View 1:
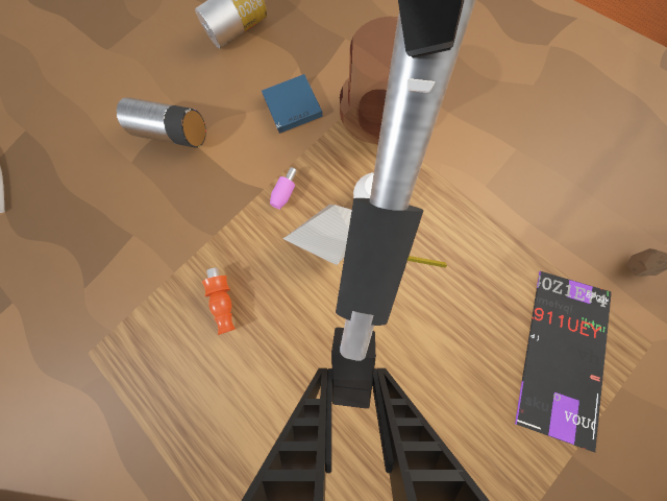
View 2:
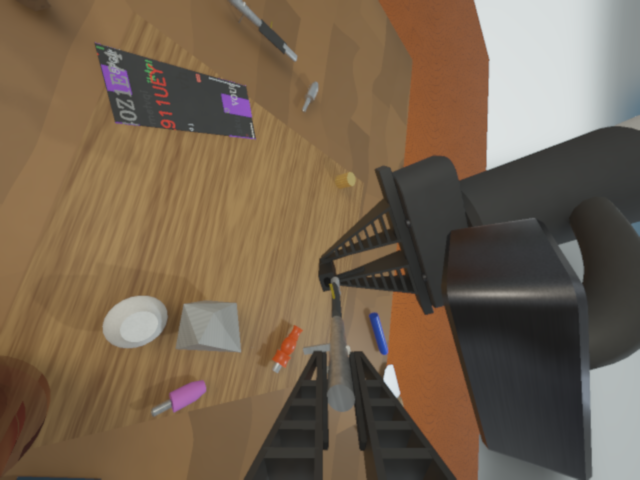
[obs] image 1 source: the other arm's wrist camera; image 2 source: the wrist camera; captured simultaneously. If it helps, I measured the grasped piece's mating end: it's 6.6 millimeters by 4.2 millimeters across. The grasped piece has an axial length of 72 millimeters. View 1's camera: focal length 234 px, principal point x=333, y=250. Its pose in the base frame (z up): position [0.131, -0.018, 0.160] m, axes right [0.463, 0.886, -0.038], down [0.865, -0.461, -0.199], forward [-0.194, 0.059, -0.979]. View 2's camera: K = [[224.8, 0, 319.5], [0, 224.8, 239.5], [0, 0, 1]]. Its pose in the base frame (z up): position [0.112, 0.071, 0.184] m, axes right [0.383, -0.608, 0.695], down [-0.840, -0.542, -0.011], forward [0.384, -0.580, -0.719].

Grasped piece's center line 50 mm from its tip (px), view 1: x=405, y=131
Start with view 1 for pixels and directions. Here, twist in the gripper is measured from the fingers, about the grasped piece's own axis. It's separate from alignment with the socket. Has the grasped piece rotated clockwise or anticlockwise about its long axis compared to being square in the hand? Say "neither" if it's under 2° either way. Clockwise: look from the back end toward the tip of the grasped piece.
Anticlockwise
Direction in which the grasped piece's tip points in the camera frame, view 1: [-0.11, 0.86, 0.51]
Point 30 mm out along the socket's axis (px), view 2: x=328, y=317
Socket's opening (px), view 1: x=354, y=341
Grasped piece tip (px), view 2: x=335, y=282
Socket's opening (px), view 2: x=327, y=282
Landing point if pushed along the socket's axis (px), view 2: x=335, y=280
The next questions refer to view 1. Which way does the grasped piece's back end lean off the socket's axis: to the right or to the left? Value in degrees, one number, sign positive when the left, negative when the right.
-7
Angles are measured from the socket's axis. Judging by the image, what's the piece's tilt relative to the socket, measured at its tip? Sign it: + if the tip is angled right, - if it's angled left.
-7°
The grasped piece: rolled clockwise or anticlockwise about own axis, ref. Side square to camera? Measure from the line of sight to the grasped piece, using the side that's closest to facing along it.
Anticlockwise
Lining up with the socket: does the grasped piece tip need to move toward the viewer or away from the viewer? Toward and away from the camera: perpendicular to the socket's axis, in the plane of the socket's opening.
Away
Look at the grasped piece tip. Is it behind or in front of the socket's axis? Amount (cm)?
In front, 0.45 cm
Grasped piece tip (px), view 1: x=352, y=352
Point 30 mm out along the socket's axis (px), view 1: x=359, y=243
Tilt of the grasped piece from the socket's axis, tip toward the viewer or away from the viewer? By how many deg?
Away, 1°
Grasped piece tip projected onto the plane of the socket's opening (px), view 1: x=352, y=356
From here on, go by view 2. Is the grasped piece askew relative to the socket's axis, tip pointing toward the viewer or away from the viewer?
Away
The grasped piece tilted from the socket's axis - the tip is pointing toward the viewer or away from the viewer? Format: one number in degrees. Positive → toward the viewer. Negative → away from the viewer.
-7
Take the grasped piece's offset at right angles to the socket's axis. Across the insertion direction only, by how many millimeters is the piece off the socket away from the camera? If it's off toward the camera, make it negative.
-0.8 mm
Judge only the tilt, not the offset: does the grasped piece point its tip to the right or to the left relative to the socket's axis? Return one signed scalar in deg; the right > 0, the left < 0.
1
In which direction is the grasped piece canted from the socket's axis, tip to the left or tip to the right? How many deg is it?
Right, 1°
